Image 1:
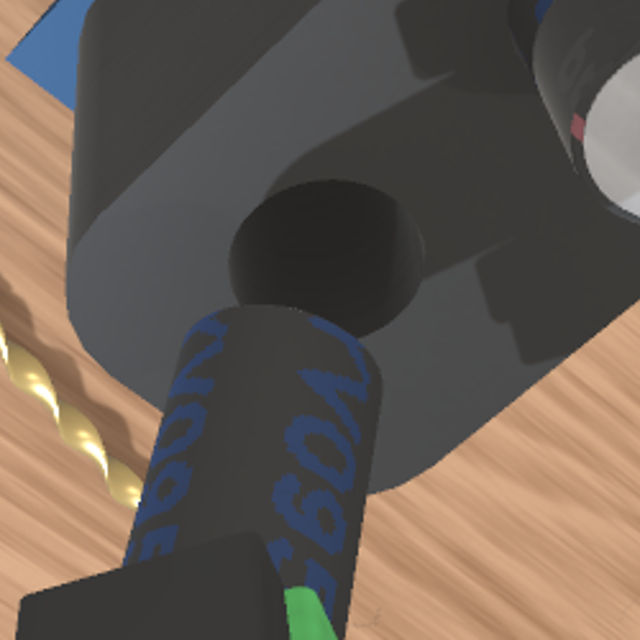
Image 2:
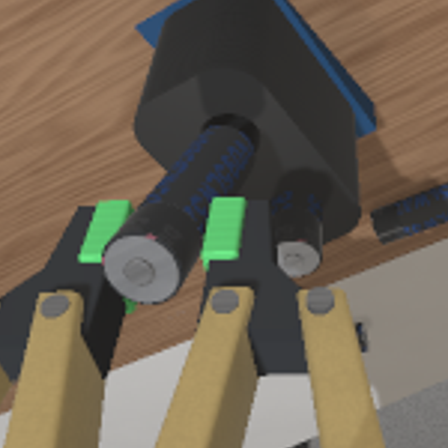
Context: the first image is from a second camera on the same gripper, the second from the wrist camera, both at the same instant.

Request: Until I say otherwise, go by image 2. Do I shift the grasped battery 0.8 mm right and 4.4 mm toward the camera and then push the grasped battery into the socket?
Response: No. That move goes the wrong way. Tilt the grasped battery's tail end 13 deg right and 15 deg away from the camera, pivoting on its tip. Shift the grasped battery 0.8 mm right and 4.4 mm away from the camera. Then guide it straight in.

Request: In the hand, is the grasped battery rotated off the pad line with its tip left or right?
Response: Right
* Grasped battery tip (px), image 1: (281, 368)
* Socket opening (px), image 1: (326, 264)
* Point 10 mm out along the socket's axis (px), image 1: (341, 344)
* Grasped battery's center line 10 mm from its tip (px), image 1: (255, 487)
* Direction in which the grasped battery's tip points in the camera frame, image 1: [0.25, -0.63, 0.73]
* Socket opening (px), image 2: (230, 138)
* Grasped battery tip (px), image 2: (225, 154)
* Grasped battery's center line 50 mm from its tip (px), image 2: (141, 270)
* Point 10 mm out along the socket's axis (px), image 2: (226, 165)
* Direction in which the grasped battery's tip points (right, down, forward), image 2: [0.13, -0.41, 0.90]
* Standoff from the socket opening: 11.2 mm
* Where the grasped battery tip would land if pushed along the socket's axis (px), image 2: (229, 123)
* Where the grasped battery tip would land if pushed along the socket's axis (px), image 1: (269, 277)

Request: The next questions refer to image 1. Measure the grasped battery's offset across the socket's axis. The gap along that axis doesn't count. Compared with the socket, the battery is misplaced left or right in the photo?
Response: Left

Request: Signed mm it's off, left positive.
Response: 4.4 mm
